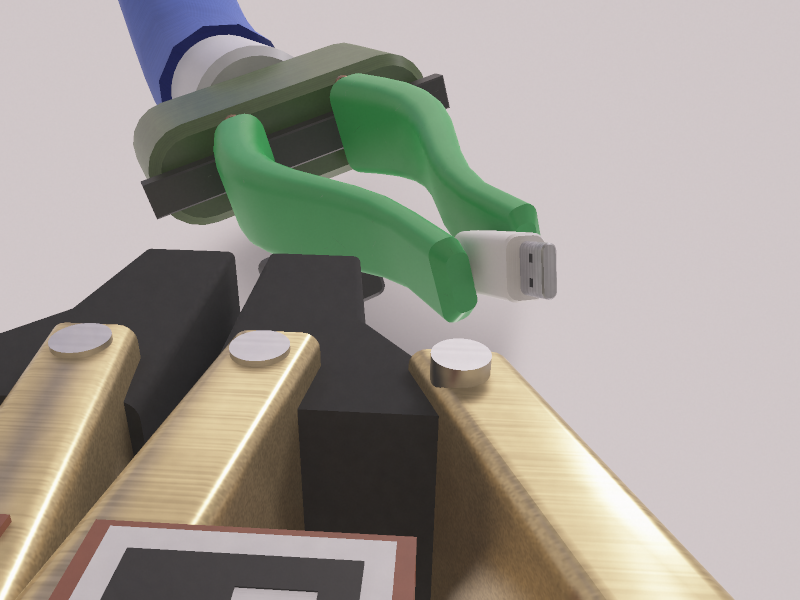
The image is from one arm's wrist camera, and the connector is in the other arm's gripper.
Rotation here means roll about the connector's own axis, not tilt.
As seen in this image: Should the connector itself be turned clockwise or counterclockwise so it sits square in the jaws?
counterclockwise

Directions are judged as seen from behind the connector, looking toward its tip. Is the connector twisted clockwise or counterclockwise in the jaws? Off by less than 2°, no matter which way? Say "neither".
counterclockwise

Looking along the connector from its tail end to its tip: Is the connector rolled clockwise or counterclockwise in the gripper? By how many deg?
counterclockwise, 18°

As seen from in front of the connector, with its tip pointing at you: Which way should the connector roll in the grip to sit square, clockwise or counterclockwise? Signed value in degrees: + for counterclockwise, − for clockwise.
18
